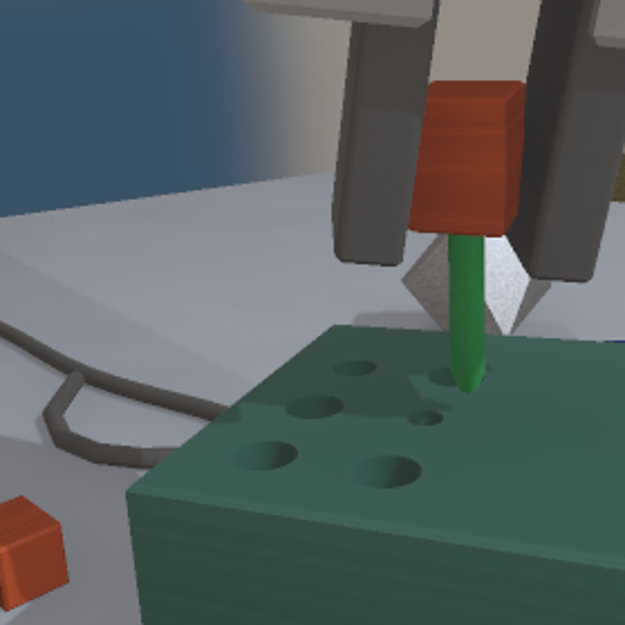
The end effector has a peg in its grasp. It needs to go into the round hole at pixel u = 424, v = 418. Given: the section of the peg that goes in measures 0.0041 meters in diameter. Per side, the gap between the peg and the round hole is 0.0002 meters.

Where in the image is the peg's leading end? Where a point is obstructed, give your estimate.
[467, 388]

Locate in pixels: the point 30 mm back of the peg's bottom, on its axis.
[465, 140]

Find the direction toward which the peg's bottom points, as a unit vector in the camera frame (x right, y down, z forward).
[0.07, 0.93, 0.36]

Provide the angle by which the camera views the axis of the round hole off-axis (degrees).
67°

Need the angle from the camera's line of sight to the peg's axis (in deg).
61°

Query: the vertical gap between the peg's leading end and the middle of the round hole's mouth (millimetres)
2.9 mm

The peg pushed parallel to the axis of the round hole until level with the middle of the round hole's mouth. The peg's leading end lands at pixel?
[468, 411]

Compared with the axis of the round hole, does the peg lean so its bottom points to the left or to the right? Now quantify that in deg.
Left, 1°

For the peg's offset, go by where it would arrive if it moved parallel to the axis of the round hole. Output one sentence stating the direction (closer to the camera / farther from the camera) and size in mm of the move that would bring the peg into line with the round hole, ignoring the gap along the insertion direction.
Move it 1.9 mm closer to the camera.

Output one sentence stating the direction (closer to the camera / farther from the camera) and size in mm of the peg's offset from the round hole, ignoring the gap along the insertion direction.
The peg is 1.9 mm farther from the camera.

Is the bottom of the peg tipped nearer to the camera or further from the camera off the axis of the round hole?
Further

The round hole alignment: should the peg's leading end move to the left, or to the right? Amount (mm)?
Left, 5.2 mm

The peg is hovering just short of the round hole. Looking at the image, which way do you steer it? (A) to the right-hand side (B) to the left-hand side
B
